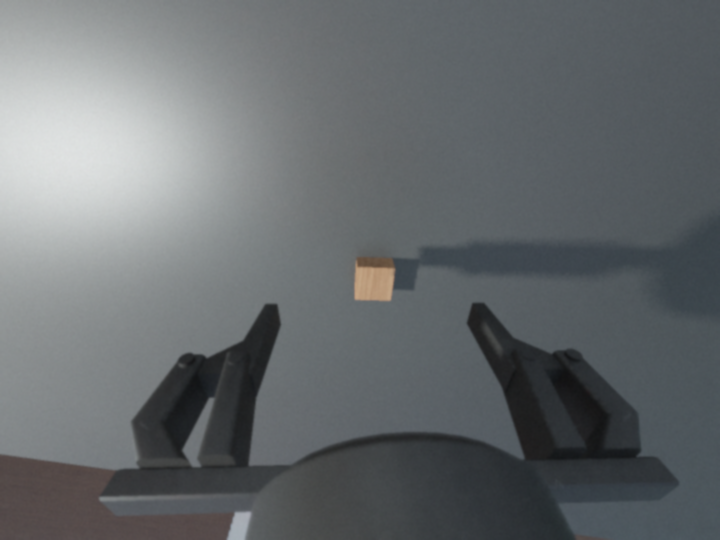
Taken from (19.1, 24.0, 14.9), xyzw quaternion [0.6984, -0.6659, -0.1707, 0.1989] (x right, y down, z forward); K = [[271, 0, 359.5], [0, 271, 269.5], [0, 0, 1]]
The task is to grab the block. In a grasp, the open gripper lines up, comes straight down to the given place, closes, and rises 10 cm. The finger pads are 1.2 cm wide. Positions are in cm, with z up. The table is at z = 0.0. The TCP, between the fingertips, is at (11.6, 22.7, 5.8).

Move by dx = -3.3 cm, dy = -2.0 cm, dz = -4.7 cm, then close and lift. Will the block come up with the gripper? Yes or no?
No

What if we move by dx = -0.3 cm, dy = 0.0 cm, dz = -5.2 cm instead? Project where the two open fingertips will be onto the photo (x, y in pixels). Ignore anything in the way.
(299, 262) and (436, 262)

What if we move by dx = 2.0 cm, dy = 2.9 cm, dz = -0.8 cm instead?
(207, 261) and (406, 261)

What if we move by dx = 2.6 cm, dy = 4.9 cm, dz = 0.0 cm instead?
(139, 257) and (360, 257)
